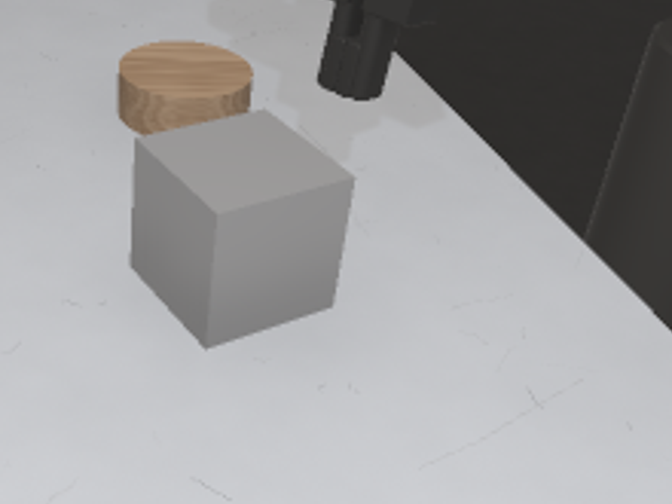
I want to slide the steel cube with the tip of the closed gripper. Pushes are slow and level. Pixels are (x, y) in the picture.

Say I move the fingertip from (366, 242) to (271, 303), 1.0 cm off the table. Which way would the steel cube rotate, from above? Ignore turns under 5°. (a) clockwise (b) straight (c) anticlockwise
a
